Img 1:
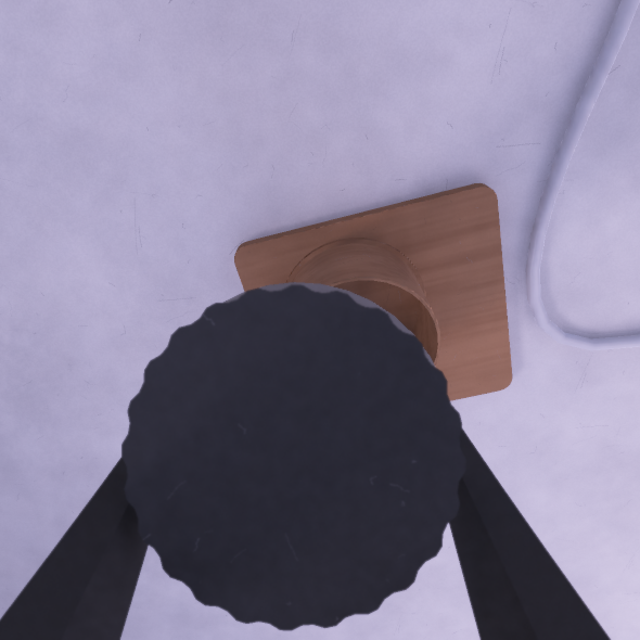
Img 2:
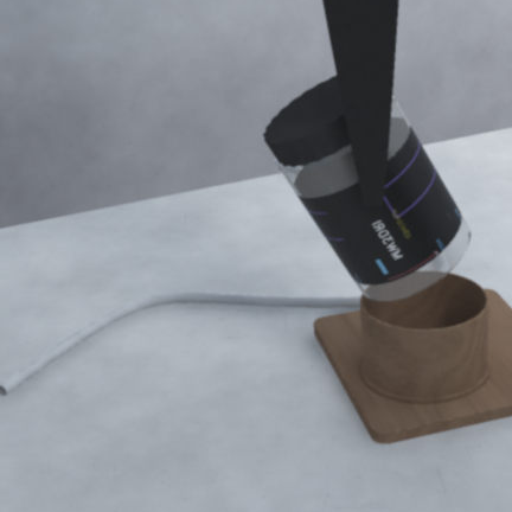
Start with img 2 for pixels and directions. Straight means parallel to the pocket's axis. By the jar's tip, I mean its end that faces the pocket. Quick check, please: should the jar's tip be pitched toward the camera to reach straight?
Yes

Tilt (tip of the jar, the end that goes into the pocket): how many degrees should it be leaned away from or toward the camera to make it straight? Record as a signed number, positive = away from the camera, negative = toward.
-6°

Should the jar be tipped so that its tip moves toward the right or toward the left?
Its tip should move toward the left.

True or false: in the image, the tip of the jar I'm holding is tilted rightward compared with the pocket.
True

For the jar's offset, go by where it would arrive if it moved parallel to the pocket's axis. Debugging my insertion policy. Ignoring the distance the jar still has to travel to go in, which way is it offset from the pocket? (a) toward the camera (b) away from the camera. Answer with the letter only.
a

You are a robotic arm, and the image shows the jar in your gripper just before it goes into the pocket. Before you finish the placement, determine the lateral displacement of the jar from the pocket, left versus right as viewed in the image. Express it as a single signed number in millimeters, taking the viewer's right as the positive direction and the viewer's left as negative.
-3.6 mm

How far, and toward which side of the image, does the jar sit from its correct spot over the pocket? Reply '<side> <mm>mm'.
left 3.6mm

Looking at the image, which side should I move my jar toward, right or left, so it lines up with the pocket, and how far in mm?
Right, 3.6 mm
